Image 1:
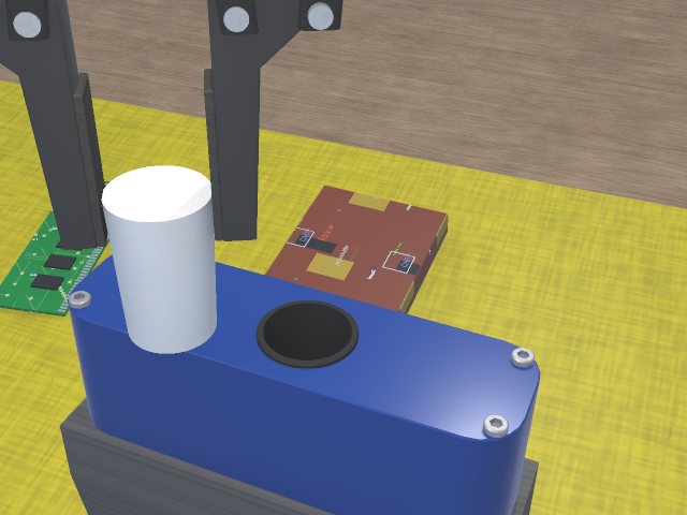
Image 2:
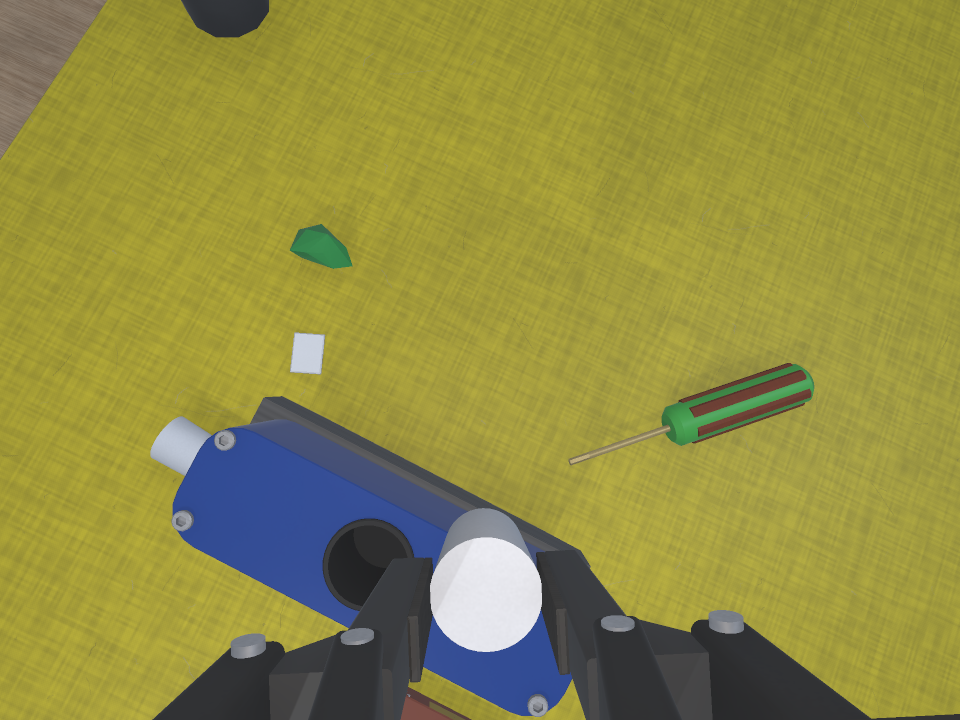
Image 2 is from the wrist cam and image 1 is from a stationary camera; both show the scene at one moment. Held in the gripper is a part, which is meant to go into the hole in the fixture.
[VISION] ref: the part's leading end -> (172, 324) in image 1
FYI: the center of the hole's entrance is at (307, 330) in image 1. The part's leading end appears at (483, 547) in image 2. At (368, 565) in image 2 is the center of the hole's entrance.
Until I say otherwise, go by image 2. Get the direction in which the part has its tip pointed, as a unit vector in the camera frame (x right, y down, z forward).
[-0.01, 0.03, 1.00]
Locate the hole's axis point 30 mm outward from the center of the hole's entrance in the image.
(345, 605)
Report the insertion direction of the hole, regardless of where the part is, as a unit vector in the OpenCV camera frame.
[-0.01, 0.04, 1.00]
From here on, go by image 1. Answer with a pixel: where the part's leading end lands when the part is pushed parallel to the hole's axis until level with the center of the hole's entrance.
(176, 354)
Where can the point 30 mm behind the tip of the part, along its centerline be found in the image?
(160, 214)
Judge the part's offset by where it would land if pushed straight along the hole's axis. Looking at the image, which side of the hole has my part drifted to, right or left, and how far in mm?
Left, 31.7 mm
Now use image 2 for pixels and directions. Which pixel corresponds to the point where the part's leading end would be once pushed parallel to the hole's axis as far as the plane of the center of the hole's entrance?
(483, 538)
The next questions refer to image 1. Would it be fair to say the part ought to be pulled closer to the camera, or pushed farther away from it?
pushed
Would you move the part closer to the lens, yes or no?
No
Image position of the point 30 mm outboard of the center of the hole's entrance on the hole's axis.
(307, 228)
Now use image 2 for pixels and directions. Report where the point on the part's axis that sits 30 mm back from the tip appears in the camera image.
(485, 585)
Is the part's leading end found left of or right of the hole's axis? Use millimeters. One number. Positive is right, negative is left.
28.0
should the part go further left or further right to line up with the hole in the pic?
further left
